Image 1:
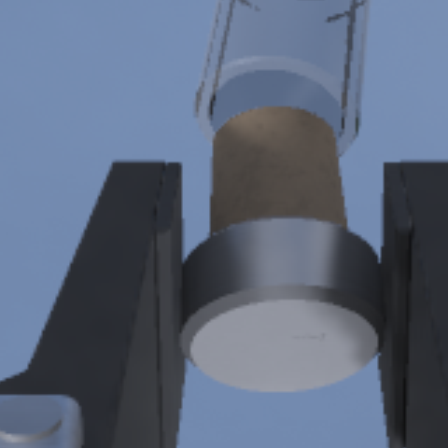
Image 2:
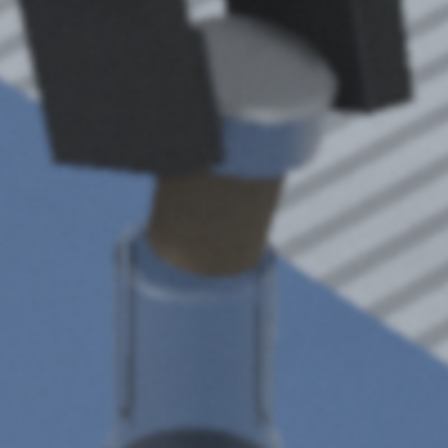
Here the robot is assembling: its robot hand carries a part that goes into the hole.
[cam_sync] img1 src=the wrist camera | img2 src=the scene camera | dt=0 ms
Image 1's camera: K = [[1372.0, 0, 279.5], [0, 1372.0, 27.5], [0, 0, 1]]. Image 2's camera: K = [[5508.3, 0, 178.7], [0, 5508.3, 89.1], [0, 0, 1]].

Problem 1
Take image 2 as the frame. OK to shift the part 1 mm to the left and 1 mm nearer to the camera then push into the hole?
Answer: Not yet. That move goes the wrong way. Swing the part's back end 11 deg to the left, pivoting on its tip. Shift the part 1 mm to the left and 1 mm further from the camera. Then slide it straight in.
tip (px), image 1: (274, 144)
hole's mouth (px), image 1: (276, 119)
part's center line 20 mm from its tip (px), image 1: (282, 307)
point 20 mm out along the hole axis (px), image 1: (253, 265)
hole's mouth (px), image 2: (195, 252)
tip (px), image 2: (204, 242)
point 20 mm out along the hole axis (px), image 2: (196, 103)
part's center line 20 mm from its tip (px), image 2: (239, 95)
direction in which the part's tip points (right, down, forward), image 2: [-0.19, 0.82, 0.54]
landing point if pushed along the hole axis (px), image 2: (204, 259)
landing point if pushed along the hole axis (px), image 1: (276, 129)
